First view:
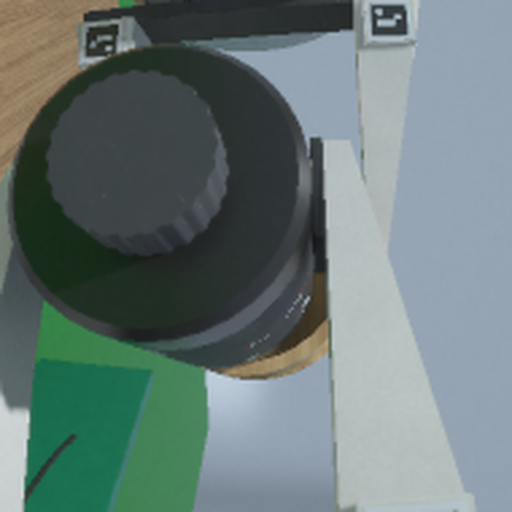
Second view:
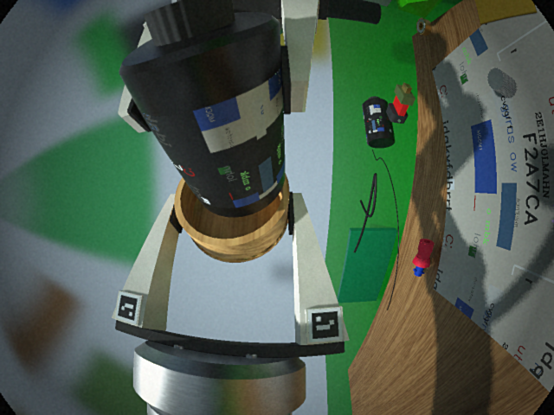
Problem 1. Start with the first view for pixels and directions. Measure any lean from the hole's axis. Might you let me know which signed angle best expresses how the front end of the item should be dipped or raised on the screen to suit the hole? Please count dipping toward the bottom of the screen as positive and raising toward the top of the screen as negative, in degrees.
-2°
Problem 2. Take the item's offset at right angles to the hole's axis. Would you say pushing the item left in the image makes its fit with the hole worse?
Yes
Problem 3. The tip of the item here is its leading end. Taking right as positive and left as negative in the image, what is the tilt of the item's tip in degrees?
-3°
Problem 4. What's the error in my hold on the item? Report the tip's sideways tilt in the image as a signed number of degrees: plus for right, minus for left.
-3°
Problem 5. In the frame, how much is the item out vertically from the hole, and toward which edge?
6.8 mm, toward the bottom edge
